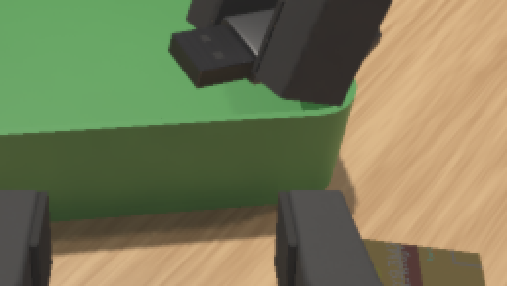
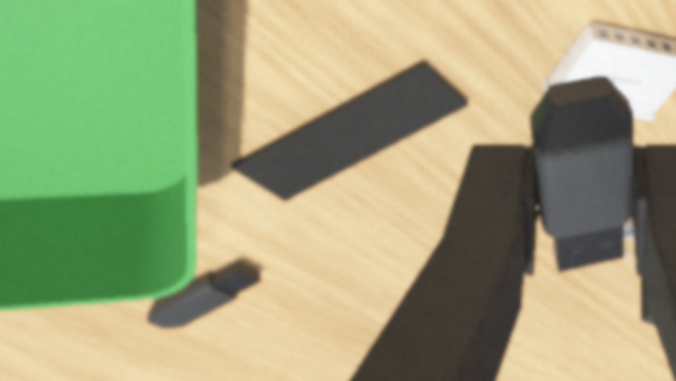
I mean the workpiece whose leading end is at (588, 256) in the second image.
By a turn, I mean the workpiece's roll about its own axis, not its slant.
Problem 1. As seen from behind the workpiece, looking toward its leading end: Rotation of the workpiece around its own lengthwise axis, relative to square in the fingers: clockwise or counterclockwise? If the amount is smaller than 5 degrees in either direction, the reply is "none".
counterclockwise
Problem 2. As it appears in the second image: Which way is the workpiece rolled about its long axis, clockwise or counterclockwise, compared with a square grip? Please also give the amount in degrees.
counterclockwise, 13 degrees
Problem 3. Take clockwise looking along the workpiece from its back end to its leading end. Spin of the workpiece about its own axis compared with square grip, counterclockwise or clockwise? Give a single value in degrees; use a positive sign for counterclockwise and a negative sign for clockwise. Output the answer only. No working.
13
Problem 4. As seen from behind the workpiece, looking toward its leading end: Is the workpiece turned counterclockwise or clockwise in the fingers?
counterclockwise
